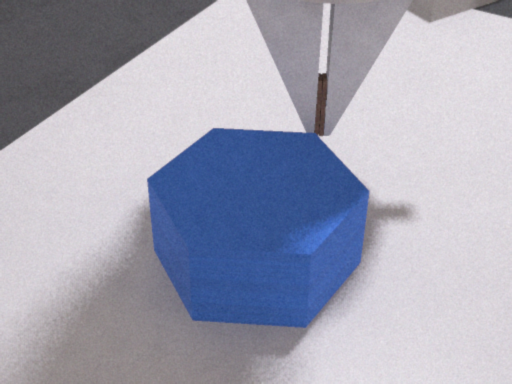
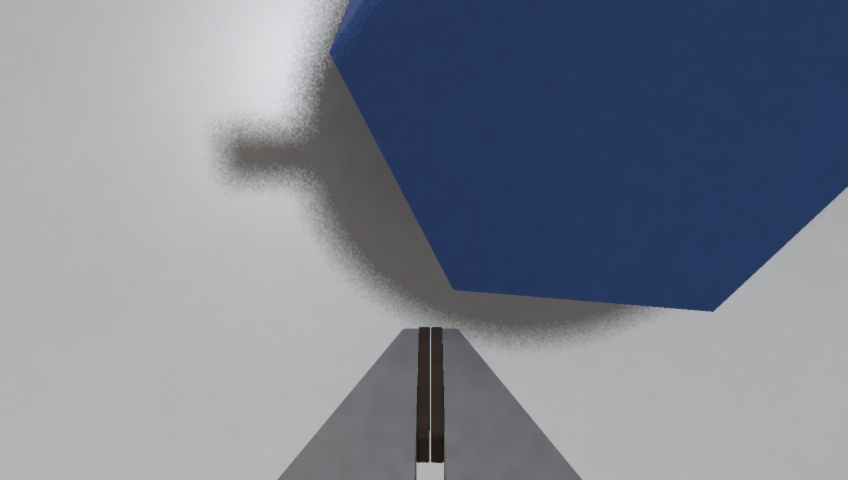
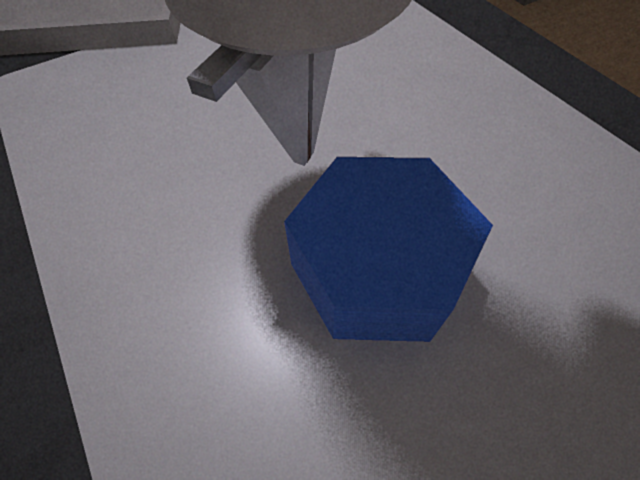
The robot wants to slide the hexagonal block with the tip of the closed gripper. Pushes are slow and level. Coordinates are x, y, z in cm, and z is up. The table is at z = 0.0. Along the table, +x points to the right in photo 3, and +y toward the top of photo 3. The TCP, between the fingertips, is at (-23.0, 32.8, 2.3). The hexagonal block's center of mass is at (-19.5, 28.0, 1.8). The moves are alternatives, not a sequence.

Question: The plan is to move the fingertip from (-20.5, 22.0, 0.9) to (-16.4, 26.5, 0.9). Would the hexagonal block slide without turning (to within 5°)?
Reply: No

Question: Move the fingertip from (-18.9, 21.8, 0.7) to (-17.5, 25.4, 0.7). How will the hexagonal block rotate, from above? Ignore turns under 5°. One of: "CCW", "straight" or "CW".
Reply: CCW

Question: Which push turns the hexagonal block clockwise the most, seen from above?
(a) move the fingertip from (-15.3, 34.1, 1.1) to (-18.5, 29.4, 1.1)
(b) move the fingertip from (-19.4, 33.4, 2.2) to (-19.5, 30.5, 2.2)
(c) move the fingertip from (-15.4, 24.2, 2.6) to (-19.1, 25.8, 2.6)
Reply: (c)

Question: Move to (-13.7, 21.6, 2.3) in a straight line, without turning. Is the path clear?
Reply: No

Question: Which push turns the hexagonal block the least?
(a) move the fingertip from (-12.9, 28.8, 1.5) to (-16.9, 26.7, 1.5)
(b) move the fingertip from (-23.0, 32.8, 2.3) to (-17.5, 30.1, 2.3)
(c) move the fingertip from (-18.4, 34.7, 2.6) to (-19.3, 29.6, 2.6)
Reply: (c)

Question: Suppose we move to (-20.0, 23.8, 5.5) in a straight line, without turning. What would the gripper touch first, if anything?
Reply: The hexagonal block
